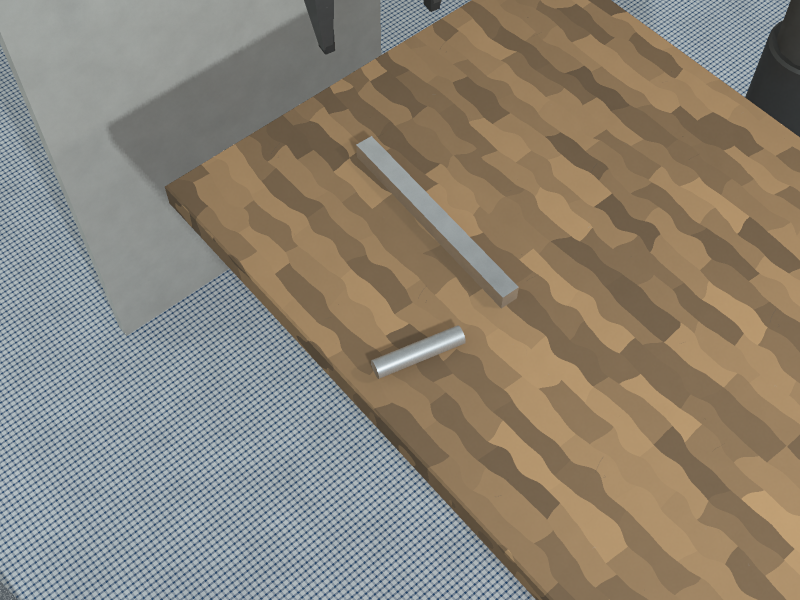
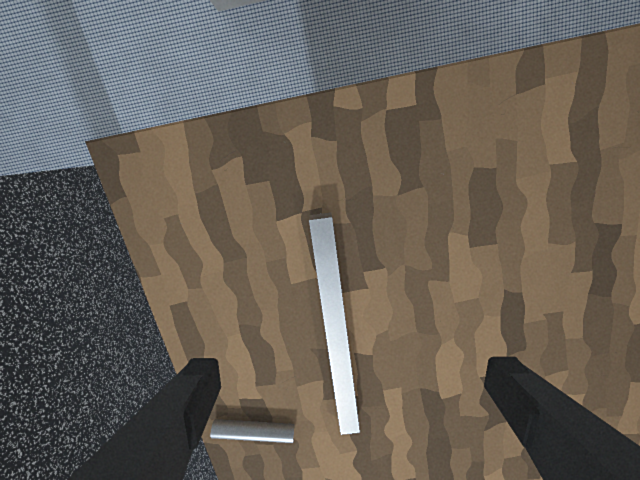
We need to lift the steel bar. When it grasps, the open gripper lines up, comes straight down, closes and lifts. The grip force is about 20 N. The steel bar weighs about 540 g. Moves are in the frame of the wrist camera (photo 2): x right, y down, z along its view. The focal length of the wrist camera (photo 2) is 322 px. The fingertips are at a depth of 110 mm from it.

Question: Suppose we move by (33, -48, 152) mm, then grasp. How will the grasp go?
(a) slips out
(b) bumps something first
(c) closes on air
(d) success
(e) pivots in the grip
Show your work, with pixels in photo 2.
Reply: Open fingertips: (318, 237) and (429, 236)
Their height above the table: 11 mm
Way in: a finger hits the steel bar at (317, 246).
Answer: b
